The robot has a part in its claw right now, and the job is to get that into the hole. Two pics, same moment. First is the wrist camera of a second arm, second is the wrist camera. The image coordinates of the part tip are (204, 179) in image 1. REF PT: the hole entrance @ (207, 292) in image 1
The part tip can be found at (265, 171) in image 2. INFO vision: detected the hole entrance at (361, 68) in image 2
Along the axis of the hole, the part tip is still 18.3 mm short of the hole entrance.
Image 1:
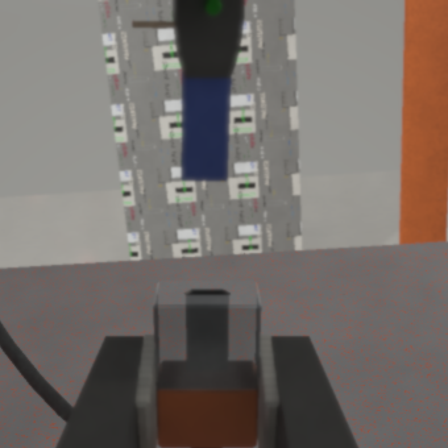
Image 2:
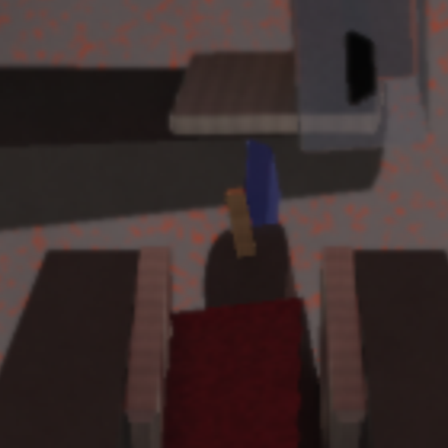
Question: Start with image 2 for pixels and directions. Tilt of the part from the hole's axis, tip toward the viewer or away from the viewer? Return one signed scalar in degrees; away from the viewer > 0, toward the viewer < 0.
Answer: -1
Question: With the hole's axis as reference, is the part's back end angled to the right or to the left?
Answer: left
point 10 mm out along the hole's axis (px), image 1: (207, 226)
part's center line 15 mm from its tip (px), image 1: (206, 54)
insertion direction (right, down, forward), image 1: [0.00, 0.90, 0.44]
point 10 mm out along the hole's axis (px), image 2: (367, 120)
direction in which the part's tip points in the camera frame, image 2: [0.05, -0.57, 0.82]
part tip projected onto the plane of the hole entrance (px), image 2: (264, 70)
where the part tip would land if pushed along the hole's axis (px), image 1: (204, 312)
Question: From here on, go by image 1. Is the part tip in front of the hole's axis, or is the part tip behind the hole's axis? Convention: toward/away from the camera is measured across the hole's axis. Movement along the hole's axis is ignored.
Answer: in front
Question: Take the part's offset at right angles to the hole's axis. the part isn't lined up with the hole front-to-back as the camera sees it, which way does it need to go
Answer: back, away from the camera
